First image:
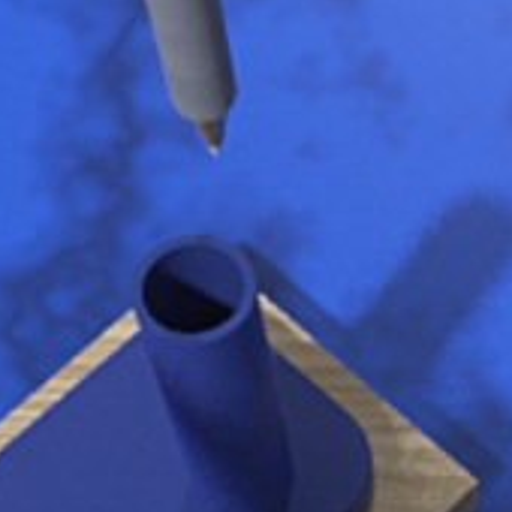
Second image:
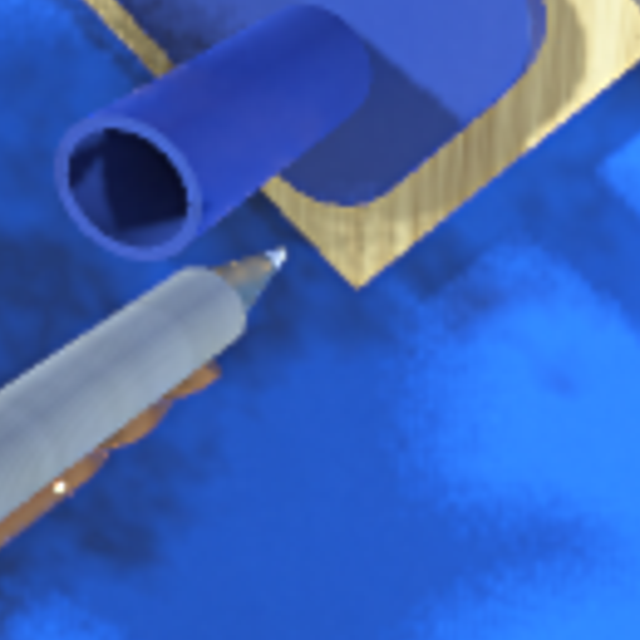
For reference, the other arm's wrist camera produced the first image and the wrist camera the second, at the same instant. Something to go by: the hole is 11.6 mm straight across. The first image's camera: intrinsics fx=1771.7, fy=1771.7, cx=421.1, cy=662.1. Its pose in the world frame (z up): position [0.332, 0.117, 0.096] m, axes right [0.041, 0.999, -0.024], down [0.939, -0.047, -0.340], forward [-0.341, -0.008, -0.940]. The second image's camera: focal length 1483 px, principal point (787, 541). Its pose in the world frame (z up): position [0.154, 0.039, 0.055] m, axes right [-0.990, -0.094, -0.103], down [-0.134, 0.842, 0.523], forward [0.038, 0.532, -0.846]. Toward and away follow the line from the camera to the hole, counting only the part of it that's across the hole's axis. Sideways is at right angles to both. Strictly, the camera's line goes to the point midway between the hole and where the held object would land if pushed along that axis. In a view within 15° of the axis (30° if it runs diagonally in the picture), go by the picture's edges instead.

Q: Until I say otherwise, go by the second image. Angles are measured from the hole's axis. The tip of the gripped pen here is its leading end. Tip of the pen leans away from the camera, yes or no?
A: No

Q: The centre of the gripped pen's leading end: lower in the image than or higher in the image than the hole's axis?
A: lower

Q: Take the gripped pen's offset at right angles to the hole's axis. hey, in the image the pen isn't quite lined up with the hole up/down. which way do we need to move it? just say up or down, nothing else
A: up

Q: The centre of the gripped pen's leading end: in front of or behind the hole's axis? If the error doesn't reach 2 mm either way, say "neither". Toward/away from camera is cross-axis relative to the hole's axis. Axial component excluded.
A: in front

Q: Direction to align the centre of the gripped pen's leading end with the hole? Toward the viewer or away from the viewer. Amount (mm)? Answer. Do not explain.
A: 10 mm away

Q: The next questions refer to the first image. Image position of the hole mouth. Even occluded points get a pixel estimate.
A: (193, 288)

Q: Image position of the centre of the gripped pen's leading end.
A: (217, 153)

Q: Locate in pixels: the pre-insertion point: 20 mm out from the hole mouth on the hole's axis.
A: (164, 181)

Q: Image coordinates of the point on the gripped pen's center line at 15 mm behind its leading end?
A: (201, 80)

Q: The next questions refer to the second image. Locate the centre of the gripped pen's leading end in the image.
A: (282, 252)

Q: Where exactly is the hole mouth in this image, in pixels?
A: (128, 189)

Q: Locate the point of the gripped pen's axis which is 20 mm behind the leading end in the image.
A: (160, 340)

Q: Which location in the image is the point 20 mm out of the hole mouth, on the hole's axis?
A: (12, 267)

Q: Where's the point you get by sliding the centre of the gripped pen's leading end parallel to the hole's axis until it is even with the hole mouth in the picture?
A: (294, 242)

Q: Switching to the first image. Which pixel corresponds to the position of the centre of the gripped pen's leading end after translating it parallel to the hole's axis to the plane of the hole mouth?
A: (220, 167)
